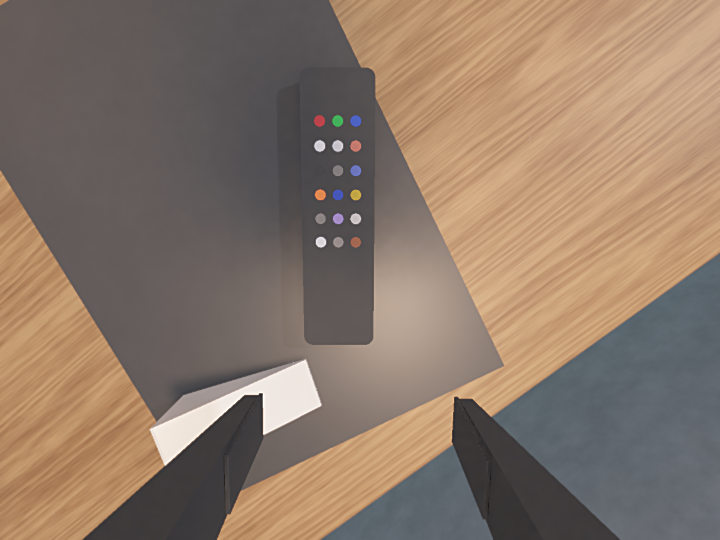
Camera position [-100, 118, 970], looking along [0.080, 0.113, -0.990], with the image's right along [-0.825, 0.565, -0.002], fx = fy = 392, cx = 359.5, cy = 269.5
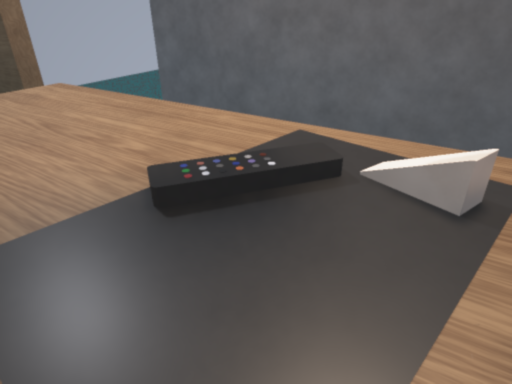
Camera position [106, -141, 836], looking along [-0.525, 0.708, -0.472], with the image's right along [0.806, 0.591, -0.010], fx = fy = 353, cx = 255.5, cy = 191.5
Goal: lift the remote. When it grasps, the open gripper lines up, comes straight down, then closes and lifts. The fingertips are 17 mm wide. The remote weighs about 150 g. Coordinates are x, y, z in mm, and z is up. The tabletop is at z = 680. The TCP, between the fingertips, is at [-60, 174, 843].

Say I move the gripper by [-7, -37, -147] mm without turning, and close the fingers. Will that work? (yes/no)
yes

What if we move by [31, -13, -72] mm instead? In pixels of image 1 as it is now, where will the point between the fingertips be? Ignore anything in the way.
[297, 358]

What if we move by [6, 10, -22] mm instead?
[360, 418]

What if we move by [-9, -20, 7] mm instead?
[345, 366]

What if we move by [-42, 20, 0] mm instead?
[493, 398]

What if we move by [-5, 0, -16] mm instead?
[369, 388]

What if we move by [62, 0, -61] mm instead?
[259, 419]

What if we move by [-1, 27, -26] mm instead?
[398, 433]

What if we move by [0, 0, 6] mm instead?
[357, 426]
